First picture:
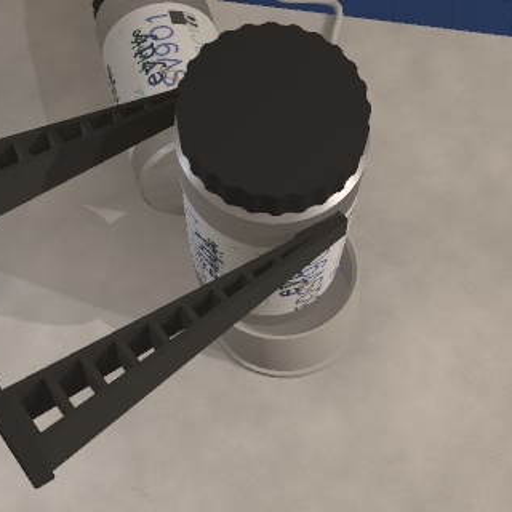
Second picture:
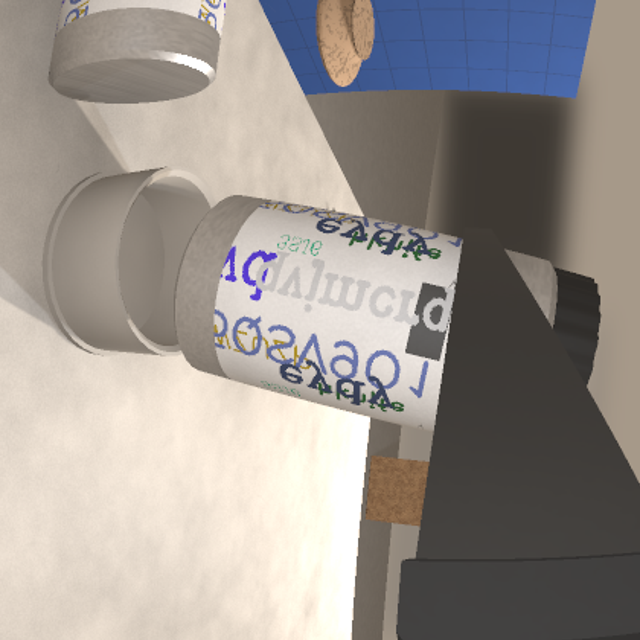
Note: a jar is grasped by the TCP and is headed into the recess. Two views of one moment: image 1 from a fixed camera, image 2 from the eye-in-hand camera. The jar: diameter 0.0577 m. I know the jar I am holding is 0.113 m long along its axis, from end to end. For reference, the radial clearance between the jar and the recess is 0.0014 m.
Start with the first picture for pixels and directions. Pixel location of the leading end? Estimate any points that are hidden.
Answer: (266, 258)
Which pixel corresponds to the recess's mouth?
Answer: (282, 268)
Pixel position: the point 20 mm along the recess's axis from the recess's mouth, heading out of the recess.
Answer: (279, 243)
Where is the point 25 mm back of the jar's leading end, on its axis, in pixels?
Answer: (267, 233)
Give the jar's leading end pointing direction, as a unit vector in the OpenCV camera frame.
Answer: [-0.10, 0.24, 0.97]
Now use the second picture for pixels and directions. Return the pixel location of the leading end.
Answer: (220, 282)
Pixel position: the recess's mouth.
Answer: (179, 260)
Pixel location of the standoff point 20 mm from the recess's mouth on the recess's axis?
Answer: (225, 260)
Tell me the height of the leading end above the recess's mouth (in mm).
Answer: 22.5 mm
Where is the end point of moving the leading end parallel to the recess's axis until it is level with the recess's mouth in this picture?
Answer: (167, 282)
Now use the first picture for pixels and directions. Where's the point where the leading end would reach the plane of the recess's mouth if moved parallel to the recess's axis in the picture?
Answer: (270, 286)
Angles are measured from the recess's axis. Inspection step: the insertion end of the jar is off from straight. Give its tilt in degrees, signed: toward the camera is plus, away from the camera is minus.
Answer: -10°
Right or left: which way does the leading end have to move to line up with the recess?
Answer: right
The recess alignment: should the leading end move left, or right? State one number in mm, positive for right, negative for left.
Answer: 6.1
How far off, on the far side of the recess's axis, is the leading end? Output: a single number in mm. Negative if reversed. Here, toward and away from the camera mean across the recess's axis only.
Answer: -7.9
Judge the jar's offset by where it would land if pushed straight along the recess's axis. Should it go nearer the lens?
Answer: No
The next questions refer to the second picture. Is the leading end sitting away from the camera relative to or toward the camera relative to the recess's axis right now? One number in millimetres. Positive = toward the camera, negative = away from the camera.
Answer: 6.5
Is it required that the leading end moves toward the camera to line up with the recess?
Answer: no
